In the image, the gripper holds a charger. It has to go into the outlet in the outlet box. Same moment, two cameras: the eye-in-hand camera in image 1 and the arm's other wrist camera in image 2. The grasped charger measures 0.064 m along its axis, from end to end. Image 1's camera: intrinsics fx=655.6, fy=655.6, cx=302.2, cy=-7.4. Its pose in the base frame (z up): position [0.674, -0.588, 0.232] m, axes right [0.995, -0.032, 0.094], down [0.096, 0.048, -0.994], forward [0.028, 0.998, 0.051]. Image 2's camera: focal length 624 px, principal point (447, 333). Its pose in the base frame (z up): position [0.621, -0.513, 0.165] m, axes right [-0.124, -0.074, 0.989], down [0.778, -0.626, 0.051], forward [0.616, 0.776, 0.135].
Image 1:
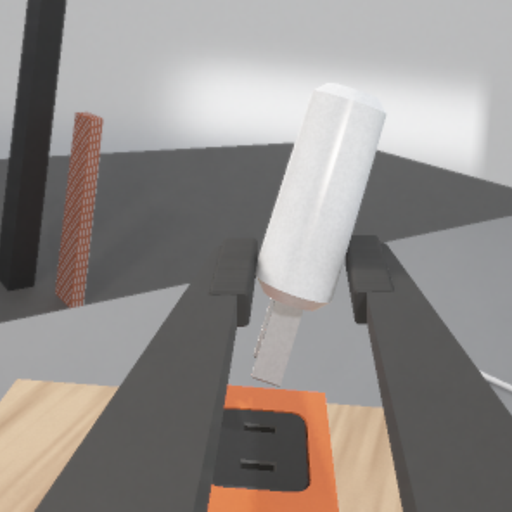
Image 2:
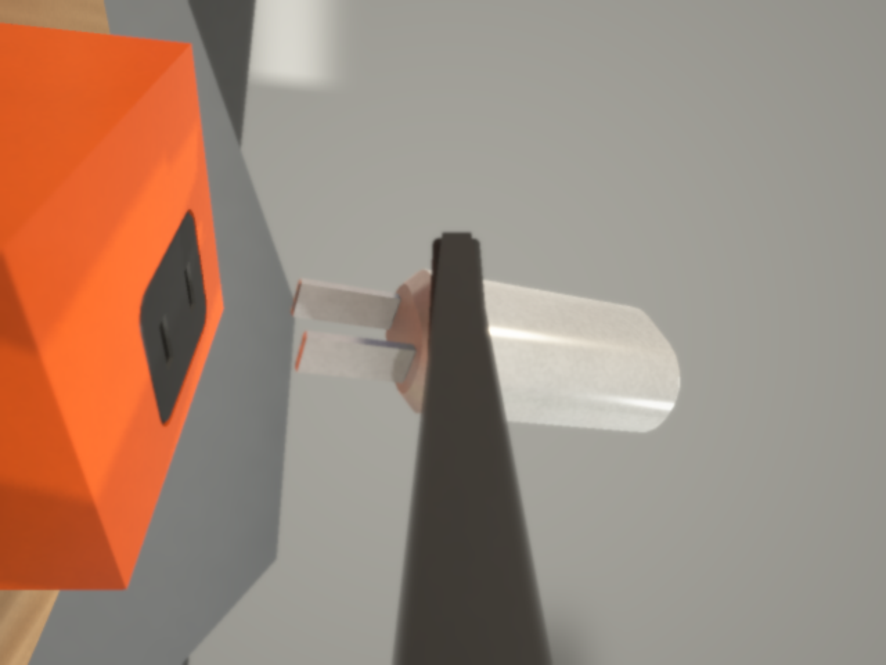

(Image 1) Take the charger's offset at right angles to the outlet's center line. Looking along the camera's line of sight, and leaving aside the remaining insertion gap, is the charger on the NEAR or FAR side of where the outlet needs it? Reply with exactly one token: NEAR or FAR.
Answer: NEAR
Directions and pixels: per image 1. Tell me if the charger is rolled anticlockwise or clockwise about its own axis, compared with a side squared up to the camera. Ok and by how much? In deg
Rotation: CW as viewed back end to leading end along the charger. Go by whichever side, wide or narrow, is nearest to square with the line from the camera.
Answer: Anticlockwise, 5.4 degrees
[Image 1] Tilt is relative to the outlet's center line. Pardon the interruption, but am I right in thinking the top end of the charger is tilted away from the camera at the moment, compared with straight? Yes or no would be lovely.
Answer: Yes
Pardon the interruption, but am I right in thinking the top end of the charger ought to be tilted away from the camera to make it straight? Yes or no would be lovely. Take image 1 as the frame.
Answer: No
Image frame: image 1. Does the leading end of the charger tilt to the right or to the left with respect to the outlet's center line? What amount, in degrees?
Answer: Left, 12.8 degrees
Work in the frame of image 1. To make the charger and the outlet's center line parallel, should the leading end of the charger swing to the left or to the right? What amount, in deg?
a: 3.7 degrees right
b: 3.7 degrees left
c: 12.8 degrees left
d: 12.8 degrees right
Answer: d
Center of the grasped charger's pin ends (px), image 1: (265, 370)
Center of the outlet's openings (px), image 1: (259, 445)
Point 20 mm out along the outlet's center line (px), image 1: (268, 352)
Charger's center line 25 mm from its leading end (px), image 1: (301, 255)
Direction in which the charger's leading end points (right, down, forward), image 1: [-0.31, 0.93, -0.21]
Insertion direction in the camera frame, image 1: [-0.09, 0.99, -0.05]
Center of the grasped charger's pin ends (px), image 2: (296, 322)
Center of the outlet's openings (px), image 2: (179, 314)
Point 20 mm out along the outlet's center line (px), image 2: (322, 321)
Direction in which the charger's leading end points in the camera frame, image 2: [-0.91, -0.13, -0.39]
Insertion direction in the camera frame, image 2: [-0.99, -0.05, -0.14]
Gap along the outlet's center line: 16.4 mm
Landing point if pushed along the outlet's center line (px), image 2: (177, 316)
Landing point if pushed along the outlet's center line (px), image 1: (258, 447)
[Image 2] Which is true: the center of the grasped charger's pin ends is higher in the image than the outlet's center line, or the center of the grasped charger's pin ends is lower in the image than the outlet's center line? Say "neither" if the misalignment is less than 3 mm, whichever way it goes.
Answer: neither
